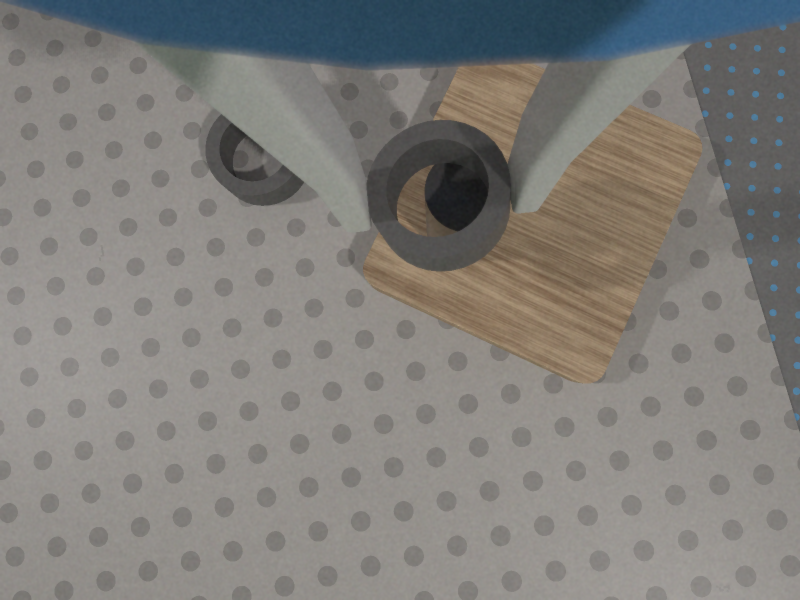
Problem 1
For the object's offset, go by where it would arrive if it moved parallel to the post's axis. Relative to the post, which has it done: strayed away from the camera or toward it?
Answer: toward
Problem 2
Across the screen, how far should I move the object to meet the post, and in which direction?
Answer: 5.4 mm to the right
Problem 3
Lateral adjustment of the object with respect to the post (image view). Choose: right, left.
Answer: Right
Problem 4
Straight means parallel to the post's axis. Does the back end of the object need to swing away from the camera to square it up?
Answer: No
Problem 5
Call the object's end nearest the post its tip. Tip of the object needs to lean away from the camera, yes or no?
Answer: Yes
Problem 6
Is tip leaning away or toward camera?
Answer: toward
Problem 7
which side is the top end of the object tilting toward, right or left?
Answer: left
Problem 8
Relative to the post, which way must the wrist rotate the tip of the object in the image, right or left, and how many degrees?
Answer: Left, 8 degrees
